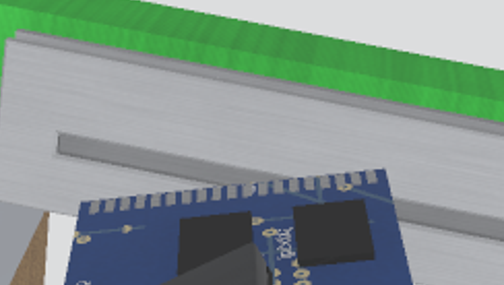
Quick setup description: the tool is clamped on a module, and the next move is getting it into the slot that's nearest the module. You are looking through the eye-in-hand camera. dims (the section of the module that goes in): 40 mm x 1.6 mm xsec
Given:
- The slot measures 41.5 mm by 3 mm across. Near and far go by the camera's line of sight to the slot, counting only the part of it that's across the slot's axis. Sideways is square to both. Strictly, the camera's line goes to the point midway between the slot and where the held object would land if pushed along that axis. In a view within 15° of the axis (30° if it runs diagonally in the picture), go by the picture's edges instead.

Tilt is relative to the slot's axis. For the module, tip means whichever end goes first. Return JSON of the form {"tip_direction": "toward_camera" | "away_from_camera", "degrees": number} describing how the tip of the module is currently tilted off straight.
{"tip_direction": "toward_camera", "degrees": 5}

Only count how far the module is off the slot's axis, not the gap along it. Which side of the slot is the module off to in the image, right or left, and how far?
Right, 4.8 mm

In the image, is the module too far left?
No

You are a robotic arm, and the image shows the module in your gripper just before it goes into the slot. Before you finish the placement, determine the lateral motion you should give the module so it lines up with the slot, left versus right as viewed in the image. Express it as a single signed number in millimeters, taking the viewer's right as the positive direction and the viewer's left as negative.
-4.8 mm

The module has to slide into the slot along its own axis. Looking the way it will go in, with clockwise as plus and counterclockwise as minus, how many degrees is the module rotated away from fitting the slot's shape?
-16°

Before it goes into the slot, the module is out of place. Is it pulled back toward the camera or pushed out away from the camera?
Pulled back

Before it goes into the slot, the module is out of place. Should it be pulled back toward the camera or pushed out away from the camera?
Pushed out

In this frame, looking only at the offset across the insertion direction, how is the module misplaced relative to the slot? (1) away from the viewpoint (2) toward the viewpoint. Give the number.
2

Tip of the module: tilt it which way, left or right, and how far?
9° to the right
